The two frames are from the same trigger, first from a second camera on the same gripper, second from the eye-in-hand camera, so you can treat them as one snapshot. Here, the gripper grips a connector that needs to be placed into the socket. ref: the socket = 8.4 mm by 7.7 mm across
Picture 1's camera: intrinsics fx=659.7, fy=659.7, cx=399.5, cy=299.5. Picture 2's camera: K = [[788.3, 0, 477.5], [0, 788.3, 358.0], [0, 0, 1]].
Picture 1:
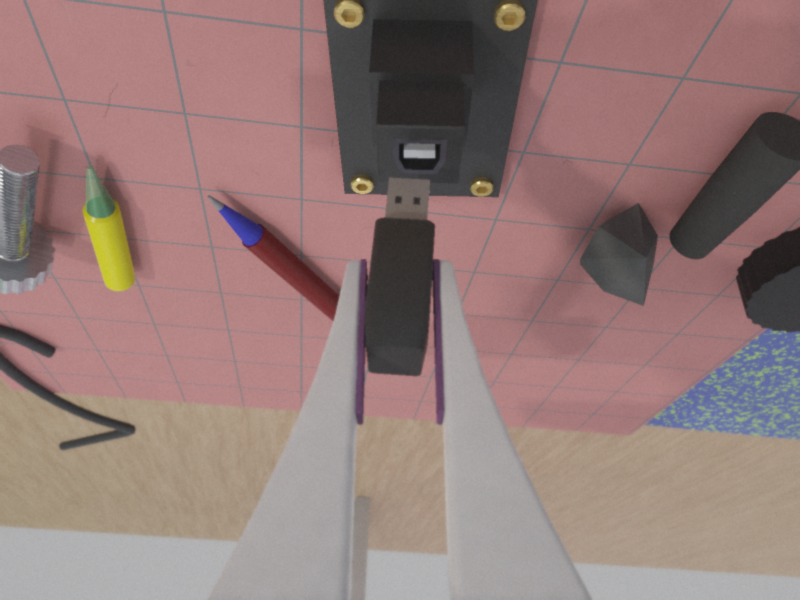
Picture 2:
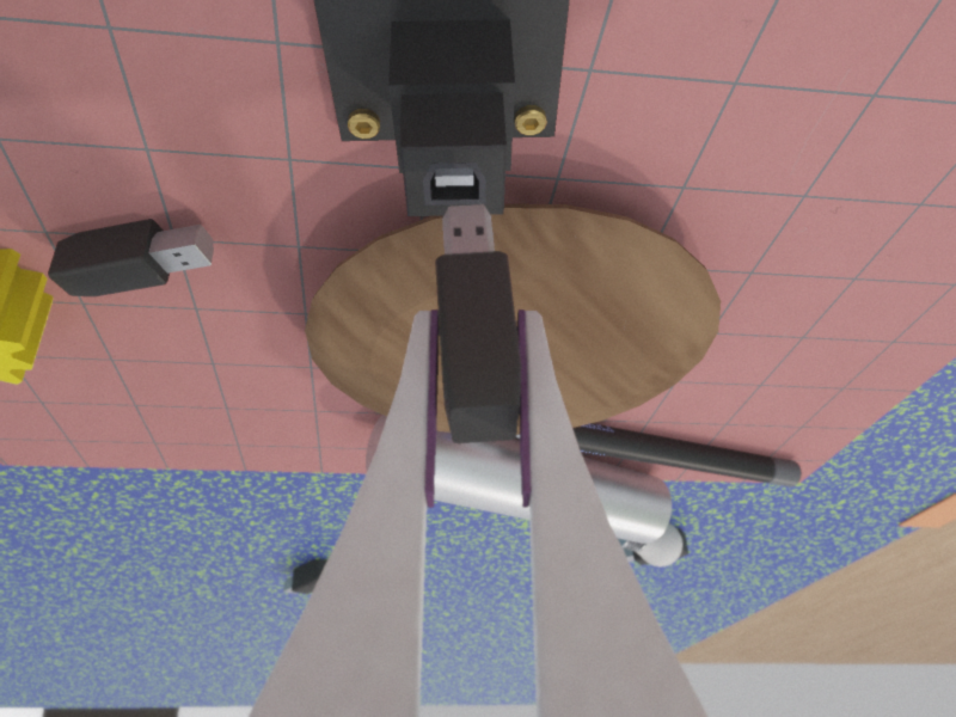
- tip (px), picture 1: (409, 189)
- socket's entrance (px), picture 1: (419, 156)
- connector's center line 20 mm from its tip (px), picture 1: (402, 273)
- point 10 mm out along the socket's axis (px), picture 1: (418, 194)
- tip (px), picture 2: (466, 219)
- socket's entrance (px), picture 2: (454, 184)
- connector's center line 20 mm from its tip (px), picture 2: (475, 319)
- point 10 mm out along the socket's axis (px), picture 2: (455, 229)
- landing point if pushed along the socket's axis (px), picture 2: (465, 181)
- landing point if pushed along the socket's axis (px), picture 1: (410, 158)
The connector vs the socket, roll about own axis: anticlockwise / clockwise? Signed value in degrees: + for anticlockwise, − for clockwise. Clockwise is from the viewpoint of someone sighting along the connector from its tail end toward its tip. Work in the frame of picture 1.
0.0
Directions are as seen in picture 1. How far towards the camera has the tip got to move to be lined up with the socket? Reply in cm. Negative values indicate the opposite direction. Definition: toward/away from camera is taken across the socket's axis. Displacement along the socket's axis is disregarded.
0.05
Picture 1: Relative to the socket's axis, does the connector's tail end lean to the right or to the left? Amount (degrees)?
2.6 degrees left
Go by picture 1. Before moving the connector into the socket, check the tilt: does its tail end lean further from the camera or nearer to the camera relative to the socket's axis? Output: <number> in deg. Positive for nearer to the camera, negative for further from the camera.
-0.2
